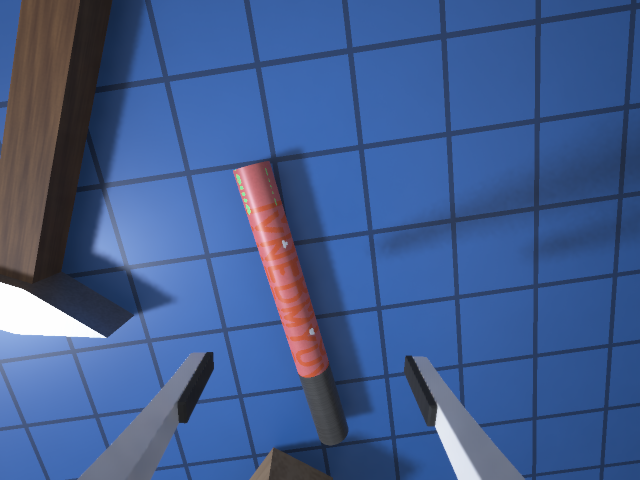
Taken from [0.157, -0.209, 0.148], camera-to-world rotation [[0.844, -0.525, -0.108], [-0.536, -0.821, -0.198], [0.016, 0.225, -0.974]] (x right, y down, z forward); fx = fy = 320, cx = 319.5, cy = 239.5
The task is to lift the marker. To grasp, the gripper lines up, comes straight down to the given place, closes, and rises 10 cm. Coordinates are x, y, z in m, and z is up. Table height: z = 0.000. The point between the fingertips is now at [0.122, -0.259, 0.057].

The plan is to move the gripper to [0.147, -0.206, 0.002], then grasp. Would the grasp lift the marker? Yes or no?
Yes
